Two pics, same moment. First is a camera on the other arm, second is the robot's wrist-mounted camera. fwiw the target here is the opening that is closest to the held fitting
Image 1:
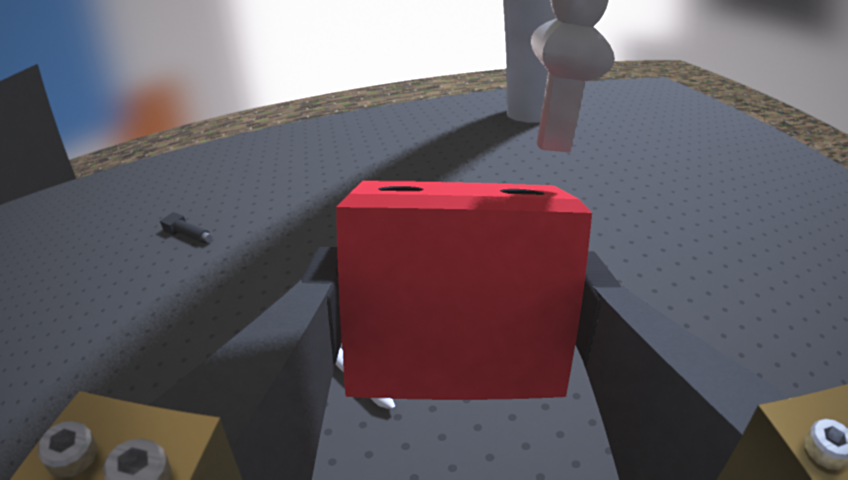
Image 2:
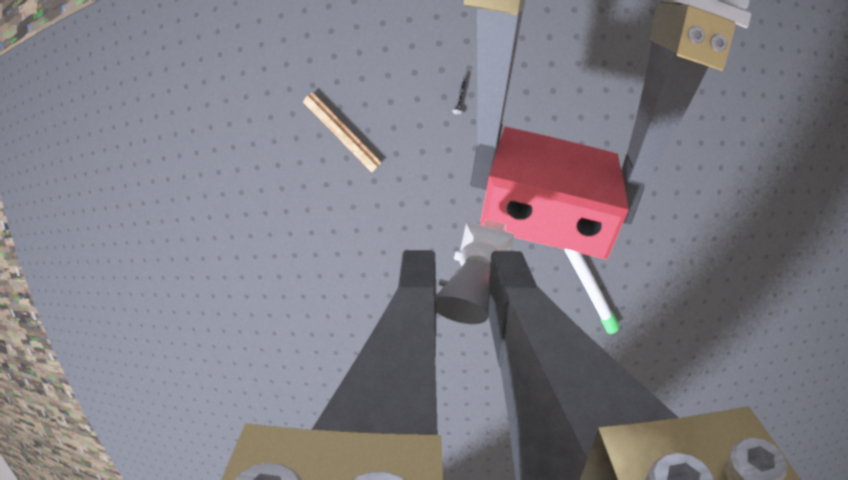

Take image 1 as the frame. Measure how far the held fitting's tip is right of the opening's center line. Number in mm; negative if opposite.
+6.4
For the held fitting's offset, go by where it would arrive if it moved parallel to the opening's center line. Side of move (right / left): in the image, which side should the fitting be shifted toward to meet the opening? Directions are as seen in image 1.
Left
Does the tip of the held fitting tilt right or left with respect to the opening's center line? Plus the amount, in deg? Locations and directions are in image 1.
7° left
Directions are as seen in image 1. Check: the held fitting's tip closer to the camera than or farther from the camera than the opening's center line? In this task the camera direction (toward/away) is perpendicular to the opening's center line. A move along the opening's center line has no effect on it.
farther
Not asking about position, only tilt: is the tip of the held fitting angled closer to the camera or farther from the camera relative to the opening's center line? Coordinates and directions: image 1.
farther
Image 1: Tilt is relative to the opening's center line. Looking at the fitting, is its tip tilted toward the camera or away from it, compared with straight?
away
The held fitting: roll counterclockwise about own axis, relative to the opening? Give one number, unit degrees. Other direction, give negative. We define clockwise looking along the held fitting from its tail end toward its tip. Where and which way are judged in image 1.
0
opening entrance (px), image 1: (522,192)
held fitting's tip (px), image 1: (553,147)
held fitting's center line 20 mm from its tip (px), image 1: (570,59)
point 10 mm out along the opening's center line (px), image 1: (524,145)
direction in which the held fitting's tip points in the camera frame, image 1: [-0.05, 0.80, 0.60]
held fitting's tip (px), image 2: (494,227)
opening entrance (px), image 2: (519,209)
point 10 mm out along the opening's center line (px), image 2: (516,226)
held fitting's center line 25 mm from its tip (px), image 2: (485,248)
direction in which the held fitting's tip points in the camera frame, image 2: [0.25, -0.28, 0.93]
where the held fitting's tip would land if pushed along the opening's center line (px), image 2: (498,211)
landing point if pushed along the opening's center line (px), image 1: (551,191)
